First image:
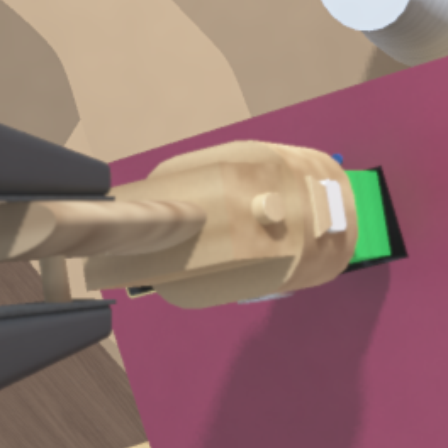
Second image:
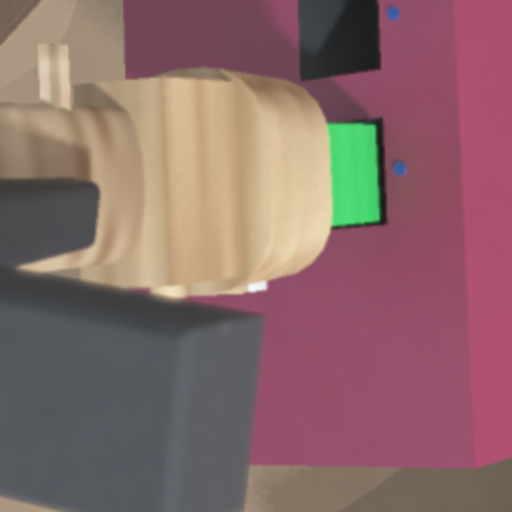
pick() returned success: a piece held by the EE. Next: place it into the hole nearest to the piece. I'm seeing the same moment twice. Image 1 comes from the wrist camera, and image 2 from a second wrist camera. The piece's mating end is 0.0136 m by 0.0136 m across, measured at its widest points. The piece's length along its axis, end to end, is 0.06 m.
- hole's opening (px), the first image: (356, 221)
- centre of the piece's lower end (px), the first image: (349, 220)
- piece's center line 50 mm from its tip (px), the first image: (73, 230)
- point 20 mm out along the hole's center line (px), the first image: (267, 246)
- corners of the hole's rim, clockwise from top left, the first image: (305, 186), (381, 165), (408, 257), (332, 276)
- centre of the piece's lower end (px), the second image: (337, 174)
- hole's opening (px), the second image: (343, 175)
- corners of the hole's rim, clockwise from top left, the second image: (301, 127), (383, 116), (387, 224), (305, 231)
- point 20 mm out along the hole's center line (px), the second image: (229, 172)
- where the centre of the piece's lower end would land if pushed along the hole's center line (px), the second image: (346, 175)
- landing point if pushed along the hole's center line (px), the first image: (355, 219)

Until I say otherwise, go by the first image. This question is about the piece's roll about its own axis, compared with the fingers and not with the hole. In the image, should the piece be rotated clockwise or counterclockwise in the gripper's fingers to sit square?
clockwise

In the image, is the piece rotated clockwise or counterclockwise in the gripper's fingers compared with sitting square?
counterclockwise

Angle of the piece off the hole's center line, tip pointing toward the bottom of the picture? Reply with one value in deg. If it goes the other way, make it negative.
8

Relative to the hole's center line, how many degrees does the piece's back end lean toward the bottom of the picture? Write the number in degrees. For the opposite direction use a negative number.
-8

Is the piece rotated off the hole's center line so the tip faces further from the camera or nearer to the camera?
further

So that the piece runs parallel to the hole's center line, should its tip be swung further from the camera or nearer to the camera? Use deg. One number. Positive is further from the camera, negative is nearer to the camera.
-3

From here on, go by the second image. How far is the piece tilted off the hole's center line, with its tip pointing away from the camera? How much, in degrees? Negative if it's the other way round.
9

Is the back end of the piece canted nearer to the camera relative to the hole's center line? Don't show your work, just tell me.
yes

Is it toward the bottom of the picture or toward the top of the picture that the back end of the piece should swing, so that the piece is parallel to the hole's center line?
up

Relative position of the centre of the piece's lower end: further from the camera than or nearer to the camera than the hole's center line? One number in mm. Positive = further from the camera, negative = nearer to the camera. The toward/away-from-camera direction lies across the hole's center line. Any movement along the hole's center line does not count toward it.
-0.5

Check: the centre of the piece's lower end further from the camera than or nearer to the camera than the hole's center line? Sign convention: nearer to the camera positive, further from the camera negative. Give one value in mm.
0.5
